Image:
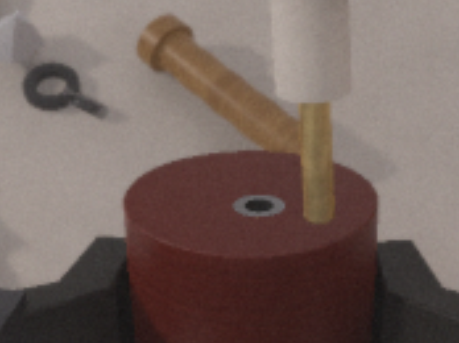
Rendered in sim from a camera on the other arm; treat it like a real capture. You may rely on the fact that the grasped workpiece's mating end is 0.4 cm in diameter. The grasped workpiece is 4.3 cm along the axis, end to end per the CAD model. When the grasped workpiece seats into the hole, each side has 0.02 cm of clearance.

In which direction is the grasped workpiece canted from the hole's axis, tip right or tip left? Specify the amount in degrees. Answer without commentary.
Right, 3°
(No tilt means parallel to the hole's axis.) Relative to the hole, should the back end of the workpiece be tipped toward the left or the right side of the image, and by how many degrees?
Toward the right side, 3 degrees
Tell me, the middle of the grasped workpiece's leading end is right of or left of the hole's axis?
Right
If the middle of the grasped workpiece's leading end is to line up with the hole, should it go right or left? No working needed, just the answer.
Left
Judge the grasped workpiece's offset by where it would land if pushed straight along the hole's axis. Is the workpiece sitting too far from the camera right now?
No
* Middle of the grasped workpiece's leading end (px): (319, 219)
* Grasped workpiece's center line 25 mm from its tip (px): (311, 35)
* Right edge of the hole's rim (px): (274, 205)
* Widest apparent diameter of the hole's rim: 30 px
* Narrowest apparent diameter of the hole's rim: 13 px
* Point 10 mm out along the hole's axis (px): (258, 144)
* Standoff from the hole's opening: 4.4 mm
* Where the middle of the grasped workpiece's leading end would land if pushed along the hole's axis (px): (319, 248)
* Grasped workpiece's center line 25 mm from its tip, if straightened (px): (322, 33)
